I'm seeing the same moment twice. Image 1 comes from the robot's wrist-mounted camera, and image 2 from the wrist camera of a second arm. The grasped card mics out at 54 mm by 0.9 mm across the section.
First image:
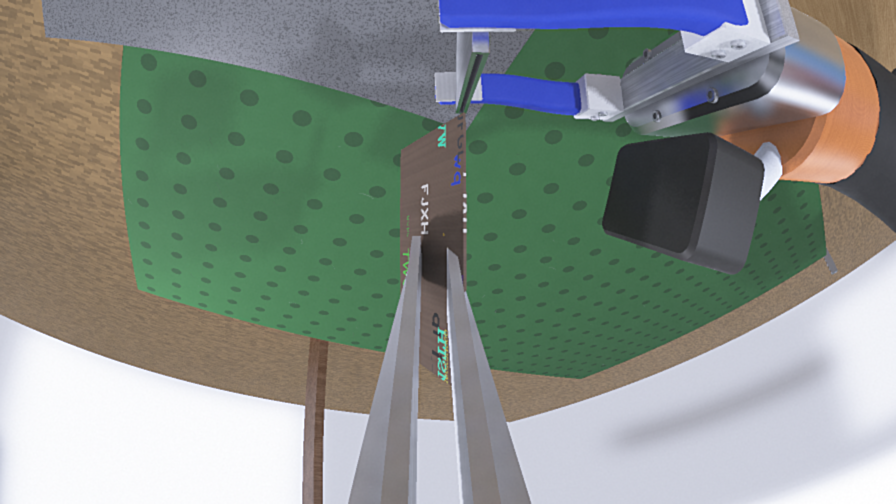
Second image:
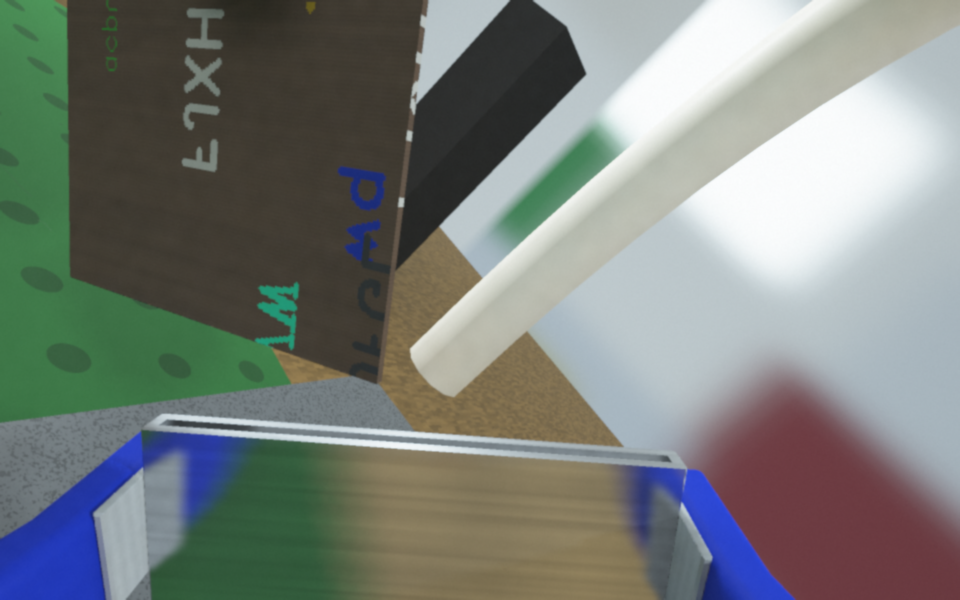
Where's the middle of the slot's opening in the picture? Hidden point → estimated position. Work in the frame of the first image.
(468, 90)
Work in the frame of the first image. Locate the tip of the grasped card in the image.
(427, 134)
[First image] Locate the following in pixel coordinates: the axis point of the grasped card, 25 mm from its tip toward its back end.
(427, 201)
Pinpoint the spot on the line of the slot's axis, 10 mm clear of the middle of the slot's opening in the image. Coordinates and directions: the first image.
(468, 122)
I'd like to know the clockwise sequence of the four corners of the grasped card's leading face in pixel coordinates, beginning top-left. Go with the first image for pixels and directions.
(402, 149), (460, 113), (463, 113), (403, 149)
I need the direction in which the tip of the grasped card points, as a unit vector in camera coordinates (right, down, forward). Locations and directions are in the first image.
[0.00, -1.00, -0.03]
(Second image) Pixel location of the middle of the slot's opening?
(417, 440)
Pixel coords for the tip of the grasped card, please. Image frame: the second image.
(202, 322)
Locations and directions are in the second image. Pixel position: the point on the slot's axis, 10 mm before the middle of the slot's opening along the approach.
(422, 351)
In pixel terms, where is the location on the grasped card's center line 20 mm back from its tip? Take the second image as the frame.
(209, 160)
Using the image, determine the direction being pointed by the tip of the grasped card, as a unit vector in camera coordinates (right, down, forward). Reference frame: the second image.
[-0.15, 0.96, 0.21]
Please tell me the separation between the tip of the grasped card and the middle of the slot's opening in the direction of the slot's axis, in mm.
8
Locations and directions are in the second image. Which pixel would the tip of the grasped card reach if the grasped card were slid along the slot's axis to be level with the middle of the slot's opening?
(204, 381)
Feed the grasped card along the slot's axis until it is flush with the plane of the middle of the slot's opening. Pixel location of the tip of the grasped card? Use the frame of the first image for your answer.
(428, 113)
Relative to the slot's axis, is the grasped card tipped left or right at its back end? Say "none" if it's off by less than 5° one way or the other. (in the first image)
none
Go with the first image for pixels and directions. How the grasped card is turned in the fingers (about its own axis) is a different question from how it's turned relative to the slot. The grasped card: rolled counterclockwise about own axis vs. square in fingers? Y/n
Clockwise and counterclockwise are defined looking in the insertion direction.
No
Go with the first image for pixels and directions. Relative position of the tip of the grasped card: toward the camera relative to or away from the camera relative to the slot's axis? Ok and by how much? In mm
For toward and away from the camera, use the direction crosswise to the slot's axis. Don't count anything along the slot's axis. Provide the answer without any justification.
29 mm away
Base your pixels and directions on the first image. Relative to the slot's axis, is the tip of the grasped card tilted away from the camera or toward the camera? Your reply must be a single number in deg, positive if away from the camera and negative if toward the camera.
5
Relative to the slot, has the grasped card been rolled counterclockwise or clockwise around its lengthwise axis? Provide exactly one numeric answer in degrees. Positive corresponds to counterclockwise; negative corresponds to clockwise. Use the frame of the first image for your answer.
-24
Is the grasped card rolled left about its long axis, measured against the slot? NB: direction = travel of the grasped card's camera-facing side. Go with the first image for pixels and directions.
No
